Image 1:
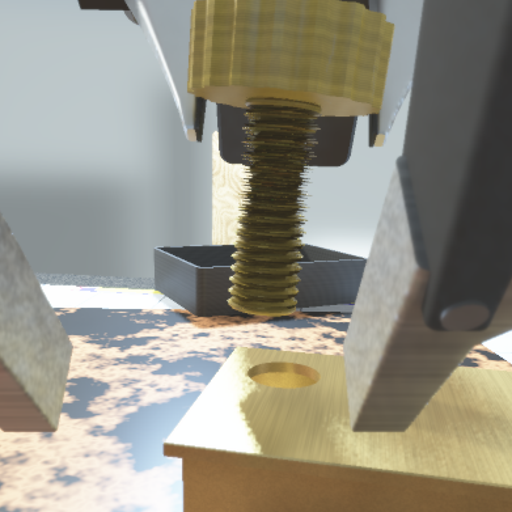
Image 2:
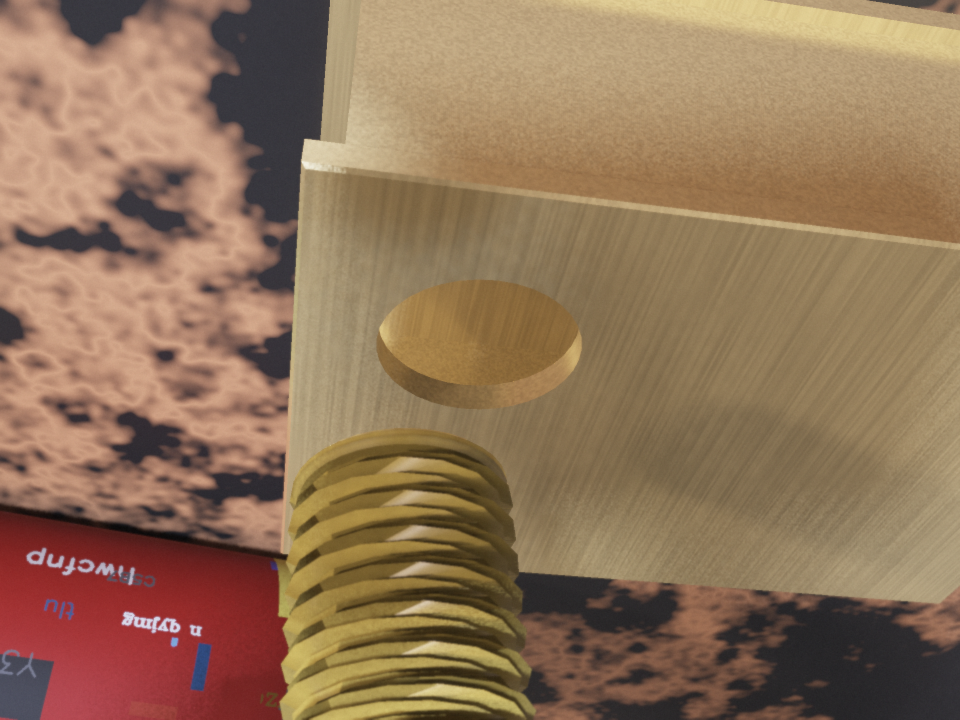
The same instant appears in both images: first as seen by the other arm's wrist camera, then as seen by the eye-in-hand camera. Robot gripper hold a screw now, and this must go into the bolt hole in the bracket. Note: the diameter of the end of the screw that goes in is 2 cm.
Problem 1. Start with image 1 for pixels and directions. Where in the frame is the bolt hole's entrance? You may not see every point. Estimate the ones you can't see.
x=284, y=374
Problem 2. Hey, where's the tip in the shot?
x=261, y=307
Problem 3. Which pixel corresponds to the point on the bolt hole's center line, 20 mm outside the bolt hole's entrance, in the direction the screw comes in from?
x=287, y=306
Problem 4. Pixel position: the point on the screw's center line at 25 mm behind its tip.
x=271, y=216
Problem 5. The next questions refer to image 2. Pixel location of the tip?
x=400, y=485
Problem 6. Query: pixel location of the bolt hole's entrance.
x=479, y=349
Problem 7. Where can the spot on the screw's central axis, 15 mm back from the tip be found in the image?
x=405, y=642
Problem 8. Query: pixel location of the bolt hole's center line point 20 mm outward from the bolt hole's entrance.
x=480, y=518
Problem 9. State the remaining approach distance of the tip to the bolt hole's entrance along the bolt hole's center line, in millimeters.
19 mm
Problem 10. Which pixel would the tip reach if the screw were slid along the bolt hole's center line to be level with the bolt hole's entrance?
x=408, y=328
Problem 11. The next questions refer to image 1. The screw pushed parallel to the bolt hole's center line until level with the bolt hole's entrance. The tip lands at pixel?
x=259, y=369
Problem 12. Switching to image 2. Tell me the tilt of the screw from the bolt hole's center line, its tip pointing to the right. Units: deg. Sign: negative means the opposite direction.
-4
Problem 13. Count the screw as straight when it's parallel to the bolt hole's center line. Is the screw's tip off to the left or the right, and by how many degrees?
The left, 4°
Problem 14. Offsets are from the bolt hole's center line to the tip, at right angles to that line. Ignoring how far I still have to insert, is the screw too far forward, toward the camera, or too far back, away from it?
It's too far forward.
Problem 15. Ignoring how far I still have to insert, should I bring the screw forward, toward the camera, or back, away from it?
I should bring it back.
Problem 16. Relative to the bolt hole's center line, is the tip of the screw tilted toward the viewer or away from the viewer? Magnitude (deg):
0°
